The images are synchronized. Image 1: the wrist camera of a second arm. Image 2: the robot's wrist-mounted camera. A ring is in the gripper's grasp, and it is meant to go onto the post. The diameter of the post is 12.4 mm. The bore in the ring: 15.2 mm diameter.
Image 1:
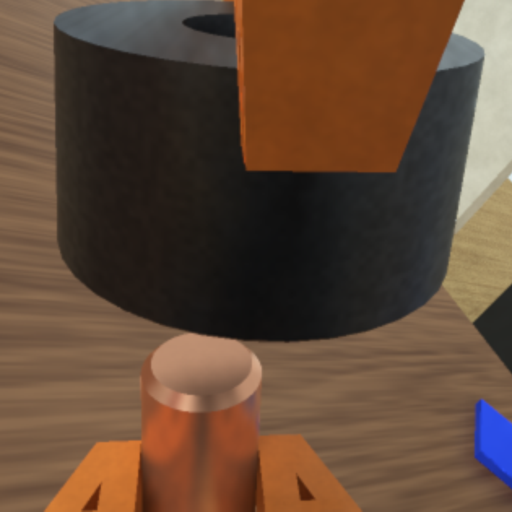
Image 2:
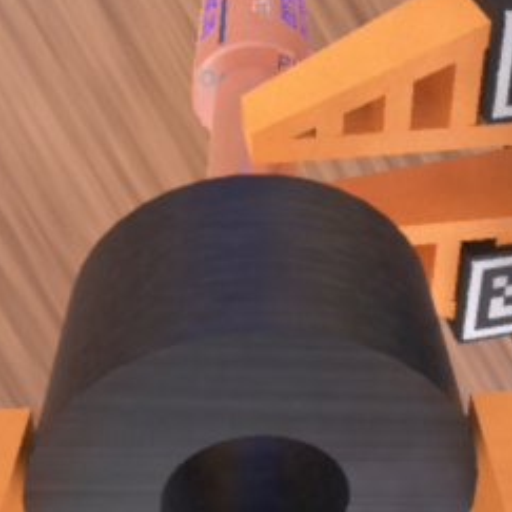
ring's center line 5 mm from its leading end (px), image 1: (256, 181)
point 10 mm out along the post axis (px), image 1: (203, 273)
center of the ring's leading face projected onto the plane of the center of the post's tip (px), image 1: (247, 361)
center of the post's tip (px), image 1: (201, 361)
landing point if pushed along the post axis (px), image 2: (253, 223)
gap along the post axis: 15 mm
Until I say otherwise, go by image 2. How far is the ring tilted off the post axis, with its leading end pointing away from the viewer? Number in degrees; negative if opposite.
+2
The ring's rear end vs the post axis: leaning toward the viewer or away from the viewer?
toward
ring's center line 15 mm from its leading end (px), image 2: (255, 451)
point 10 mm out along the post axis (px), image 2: (253, 318)
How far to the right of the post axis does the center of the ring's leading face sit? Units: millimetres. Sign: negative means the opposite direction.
0
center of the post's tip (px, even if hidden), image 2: (253, 254)
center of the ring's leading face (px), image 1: (253, 229)
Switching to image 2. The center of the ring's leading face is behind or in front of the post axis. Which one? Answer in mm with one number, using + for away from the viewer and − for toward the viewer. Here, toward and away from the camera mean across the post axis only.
-5
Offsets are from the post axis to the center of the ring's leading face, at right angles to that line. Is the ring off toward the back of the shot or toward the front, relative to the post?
Toward the front
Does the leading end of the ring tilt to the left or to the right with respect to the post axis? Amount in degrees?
left, 1°
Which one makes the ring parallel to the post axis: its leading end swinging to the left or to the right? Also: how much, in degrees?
right, 1°
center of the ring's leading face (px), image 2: (252, 320)
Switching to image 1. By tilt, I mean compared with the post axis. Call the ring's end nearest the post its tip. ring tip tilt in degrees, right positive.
-2
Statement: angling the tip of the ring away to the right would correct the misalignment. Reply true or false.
true
